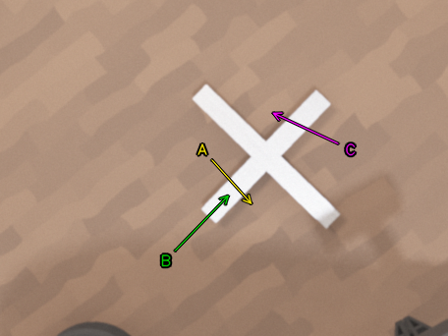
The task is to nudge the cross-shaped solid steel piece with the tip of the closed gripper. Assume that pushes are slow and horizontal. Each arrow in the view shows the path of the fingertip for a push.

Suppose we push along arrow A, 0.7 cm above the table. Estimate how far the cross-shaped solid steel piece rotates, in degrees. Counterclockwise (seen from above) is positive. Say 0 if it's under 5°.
27
